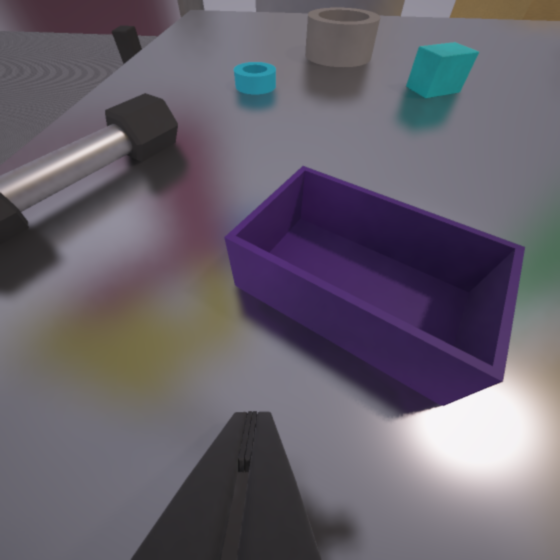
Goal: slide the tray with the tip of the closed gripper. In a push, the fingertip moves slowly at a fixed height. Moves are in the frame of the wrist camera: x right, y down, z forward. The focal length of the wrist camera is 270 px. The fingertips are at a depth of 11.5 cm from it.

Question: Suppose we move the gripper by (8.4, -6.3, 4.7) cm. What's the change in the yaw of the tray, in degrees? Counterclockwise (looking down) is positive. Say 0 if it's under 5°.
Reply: 37

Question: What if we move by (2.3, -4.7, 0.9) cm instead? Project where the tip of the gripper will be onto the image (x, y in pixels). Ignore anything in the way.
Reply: (305, 302)
